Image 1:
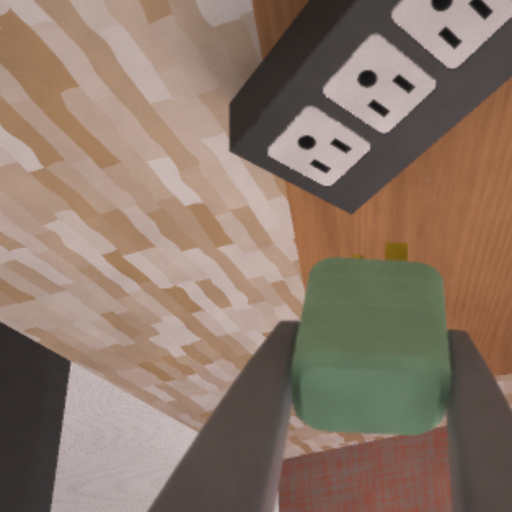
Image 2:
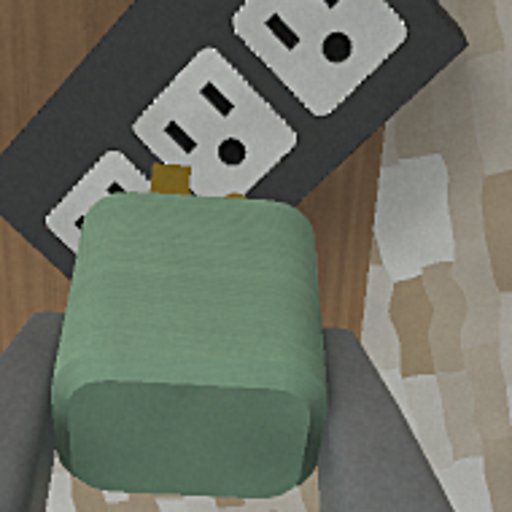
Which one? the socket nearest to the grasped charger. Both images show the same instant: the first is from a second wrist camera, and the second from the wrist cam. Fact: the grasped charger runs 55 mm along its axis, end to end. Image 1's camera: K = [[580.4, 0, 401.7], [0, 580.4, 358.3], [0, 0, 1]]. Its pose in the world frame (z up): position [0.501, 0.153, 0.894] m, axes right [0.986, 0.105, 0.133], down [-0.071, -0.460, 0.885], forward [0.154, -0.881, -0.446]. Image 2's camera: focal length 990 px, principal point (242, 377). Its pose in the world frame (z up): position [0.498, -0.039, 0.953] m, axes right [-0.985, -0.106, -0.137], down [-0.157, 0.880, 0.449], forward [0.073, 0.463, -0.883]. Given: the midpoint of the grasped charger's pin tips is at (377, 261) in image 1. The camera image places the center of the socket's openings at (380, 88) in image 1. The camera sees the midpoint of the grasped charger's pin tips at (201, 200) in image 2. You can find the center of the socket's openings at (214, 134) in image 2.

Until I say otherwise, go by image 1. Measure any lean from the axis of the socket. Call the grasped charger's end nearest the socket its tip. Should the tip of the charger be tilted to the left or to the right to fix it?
The tip should be tilted to the left.

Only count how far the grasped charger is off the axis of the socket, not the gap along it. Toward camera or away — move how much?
4 mm toward the camera.

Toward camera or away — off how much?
4 mm away from the camera.

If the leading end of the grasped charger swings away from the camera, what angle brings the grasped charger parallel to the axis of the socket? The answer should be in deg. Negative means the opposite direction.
-18.8

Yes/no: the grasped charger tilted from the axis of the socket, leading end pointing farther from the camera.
yes

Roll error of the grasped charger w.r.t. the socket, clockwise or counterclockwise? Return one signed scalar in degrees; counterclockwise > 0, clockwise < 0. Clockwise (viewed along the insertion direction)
39.0

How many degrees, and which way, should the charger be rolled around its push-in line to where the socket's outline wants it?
39.0° clockwise.

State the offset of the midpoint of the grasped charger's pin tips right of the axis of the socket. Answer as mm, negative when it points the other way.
-9
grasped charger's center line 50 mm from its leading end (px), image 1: (370, 386)
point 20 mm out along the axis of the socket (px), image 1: (387, 129)
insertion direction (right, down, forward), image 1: [-0.13, -0.88, 0.45]
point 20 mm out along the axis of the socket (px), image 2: (199, 155)
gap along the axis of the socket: 68 mm
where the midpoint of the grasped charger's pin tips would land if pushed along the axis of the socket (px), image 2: (252, 115)
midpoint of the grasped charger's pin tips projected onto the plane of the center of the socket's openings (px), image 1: (355, 102)

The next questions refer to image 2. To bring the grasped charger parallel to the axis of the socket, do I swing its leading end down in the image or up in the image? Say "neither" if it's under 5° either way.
down

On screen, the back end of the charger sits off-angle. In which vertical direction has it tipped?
Down

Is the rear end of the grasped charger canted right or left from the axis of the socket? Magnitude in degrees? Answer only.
right, 7.4°

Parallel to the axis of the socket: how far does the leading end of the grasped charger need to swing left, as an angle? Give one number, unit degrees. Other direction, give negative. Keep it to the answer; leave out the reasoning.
-7.4
